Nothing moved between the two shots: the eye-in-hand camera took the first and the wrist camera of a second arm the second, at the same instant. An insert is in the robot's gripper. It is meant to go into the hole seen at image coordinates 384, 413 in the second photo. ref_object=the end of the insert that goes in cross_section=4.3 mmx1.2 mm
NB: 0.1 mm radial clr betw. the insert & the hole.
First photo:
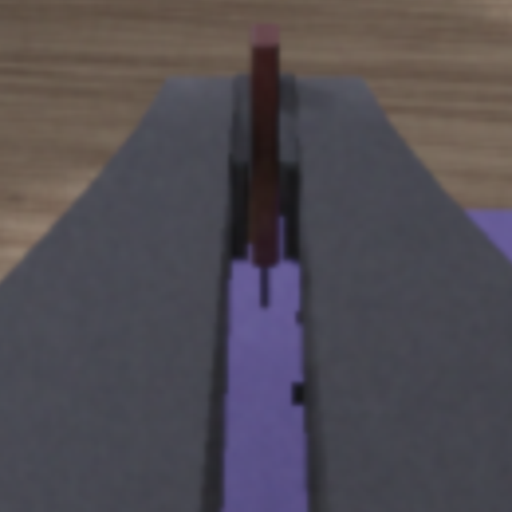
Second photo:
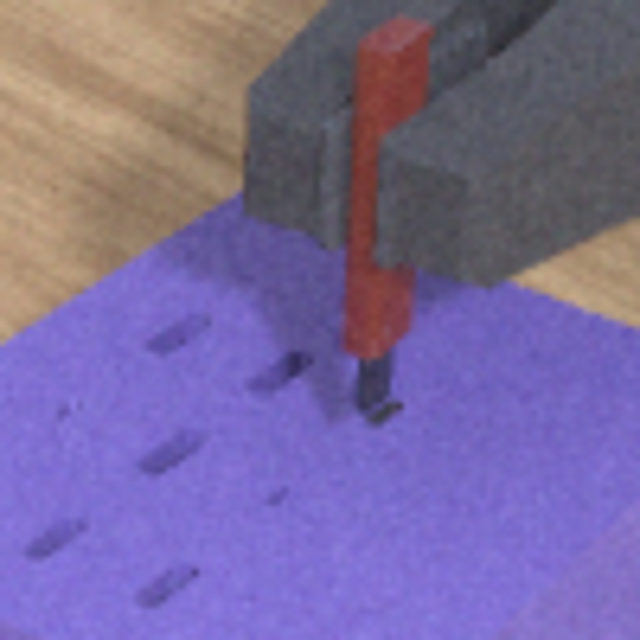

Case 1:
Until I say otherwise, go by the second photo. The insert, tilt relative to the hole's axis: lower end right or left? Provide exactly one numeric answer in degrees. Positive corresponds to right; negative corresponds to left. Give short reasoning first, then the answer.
Lower end at (373, 402)
20 mm back along its center line: (387, 161)
If it were straight, that would be at (397, 164)
The difference has a component of 10.7 px left
At about 13.94 px/mm, that's 10.7 / 13.94 = 0.8 mm
Its top leans asin(0.8 / 20) = 2° that way, so its lower end points right
So: +2

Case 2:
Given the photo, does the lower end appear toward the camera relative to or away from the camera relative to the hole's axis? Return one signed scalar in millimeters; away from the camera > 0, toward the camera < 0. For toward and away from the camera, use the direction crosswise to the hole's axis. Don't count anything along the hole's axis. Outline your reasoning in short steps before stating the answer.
The second photo: lower end at (373, 402), hole at (384, 413)
The first photo: lower end at (265, 298), hole at (297, 393)
Let g be the gap along the axis, d the offset away from the second photo's camera, and s the offset to the right in the second photo
s ≈ -0.9 mm
In the second photo it looks 0.7 mm out along the axis: 0.86 g + 0.52 d = 0.7
In the first photo it looks 9.8 mm out along the axis: 0.84 g - 0.48 d - 0.24 s = 9.8
Solving: g = 6.3 mm, d = -9.0 mm
So: -9.0

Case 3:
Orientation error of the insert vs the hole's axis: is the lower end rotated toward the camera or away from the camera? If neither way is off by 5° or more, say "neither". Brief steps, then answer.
If it were straight, the insert would be seen about 59° from end-on
It's seen about 60° from end-on
Its top leans 60 - 59 = 1° away from the camera, so its lower end points toward the camera
So: neither

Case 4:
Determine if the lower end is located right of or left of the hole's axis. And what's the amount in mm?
Left, 0.9 mm
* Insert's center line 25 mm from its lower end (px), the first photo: (265, 79)
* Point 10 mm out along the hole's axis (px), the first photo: (294, 305)
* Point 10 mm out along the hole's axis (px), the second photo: (396, 302)
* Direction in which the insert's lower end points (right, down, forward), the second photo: [-0.07, 0.88, 0.47]
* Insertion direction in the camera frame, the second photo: [-0.11, 0.87, 0.49]
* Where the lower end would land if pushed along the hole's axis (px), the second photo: (365, 472)
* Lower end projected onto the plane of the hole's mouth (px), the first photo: (267, 350)
